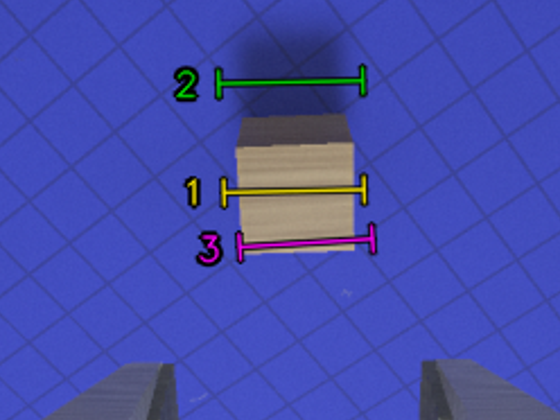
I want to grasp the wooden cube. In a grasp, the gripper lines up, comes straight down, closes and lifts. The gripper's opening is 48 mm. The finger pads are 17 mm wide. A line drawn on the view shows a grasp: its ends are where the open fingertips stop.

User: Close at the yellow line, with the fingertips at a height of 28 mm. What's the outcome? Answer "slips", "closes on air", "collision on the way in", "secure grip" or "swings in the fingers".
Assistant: secure grip
